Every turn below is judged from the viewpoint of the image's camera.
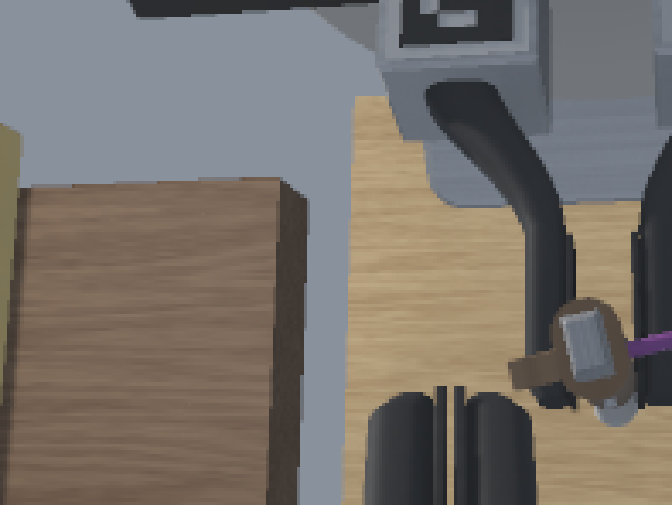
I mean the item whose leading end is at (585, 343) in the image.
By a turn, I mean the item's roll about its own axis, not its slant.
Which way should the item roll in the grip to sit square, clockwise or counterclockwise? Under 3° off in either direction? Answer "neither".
clockwise
